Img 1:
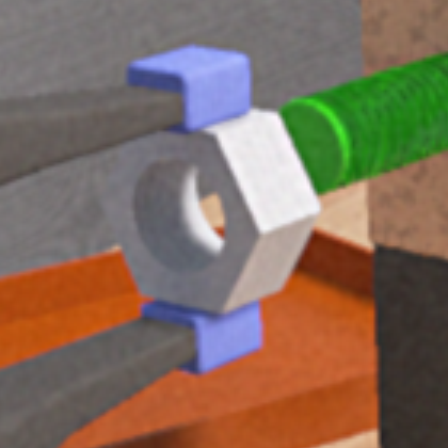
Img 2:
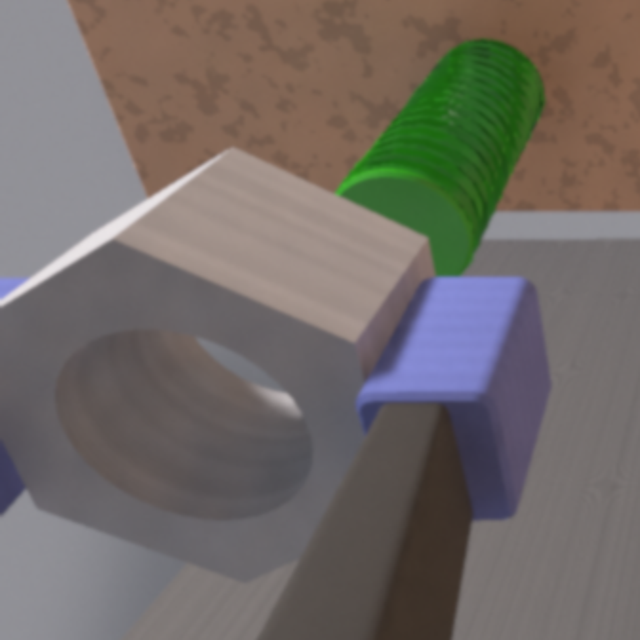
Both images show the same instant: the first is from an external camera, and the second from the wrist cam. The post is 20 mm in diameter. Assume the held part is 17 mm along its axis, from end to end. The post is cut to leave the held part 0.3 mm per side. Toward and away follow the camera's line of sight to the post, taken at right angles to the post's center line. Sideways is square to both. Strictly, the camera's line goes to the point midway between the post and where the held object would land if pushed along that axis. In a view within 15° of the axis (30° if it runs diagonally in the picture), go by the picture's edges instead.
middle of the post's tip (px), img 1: [305, 148]
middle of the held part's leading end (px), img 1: [239, 194]
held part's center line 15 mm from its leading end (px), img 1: [185, 213]
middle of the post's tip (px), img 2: [399, 235]
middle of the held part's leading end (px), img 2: [285, 314]
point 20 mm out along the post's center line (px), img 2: [341, 329]
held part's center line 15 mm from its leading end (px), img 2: [199, 414]
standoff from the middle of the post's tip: 29 mm
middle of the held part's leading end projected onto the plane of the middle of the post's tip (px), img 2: [387, 174]
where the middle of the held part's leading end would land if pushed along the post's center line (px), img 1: [343, 157]

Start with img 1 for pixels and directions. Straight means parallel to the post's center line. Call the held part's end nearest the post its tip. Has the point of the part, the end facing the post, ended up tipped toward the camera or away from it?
Away from it

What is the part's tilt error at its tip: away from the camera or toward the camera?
The tip is off by 3° away from the camera.

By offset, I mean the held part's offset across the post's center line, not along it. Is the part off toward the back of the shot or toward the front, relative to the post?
Toward the front
